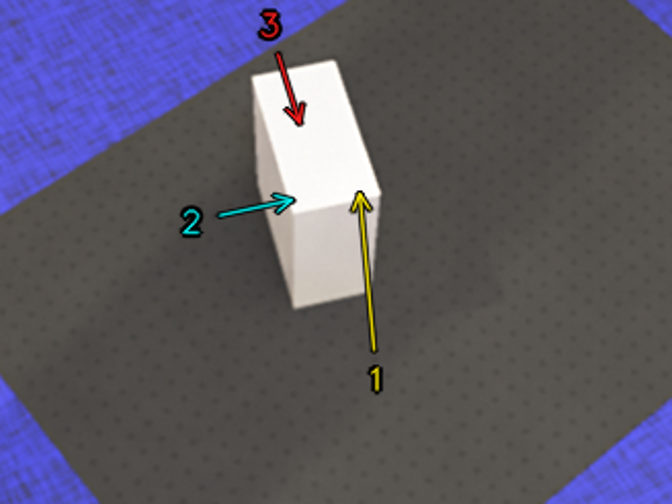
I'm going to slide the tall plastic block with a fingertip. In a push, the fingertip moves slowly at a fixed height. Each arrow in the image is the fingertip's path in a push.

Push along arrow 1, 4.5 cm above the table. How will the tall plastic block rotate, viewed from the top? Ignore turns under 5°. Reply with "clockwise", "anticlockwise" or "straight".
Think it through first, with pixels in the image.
The push goes from (374, 350) to (359, 193).
In the image, it goes mostly up.
The center of mass is at (313, 188). Projected to the push's height, it's at (313, 172).
The push's line passes right of the center of mass.
Pushing up, right of the center of mass, turns it counterclockwise.
Answer: anticlockwise
